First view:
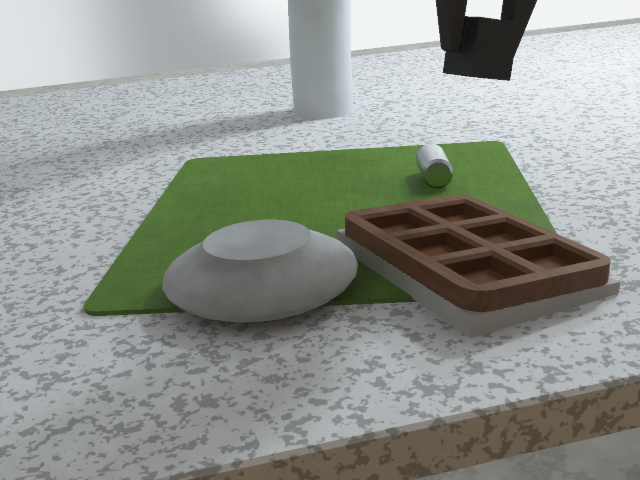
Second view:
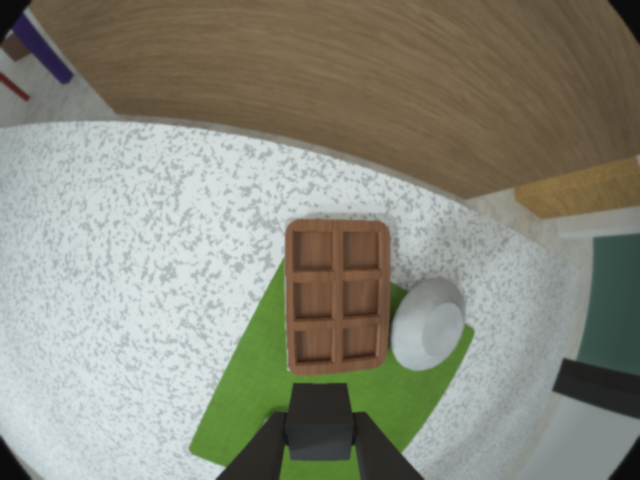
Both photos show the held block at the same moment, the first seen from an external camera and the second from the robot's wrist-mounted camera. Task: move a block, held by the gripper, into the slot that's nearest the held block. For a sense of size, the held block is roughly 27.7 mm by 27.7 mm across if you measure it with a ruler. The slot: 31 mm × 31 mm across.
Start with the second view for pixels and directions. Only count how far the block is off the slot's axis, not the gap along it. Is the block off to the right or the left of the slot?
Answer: It's off to the left.

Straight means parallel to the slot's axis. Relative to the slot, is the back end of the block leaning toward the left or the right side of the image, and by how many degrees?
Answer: Toward the left side, 9 degrees

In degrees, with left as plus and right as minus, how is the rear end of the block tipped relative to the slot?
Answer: +9°

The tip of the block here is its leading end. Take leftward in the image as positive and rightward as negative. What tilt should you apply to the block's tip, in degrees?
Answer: 9°
